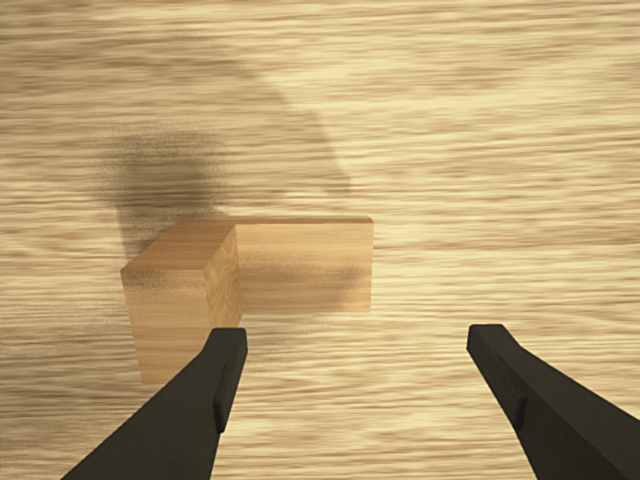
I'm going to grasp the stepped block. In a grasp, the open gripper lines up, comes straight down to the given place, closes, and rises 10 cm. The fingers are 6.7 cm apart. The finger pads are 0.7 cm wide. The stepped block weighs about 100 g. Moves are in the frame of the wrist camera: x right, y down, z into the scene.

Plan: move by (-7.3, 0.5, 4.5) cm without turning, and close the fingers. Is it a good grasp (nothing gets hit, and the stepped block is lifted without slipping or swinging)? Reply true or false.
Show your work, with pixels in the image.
Open fingertips: (96, 323) and (253, 321)
Their height above the table: 6.8 cm
Way in: clear.
The fingers overlap it by 0.3 cm from their tips.
Width at the pads: 3.2 cm
Once gripped, the pads press on it head-on.
Weight: about 100 g
Center of mass: (226, 284), 1.3 cm horizontally from the middle of where it's gripped
The pads can hold that.
Answer: true

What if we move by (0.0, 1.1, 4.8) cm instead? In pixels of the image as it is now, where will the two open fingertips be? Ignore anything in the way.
(268, 336) and (424, 334)

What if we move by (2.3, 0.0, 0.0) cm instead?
(321, 340) and (541, 337)

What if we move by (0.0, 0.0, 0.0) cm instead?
(247, 340) and (466, 337)

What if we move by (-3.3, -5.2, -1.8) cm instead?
(106, 156) and (366, 152)
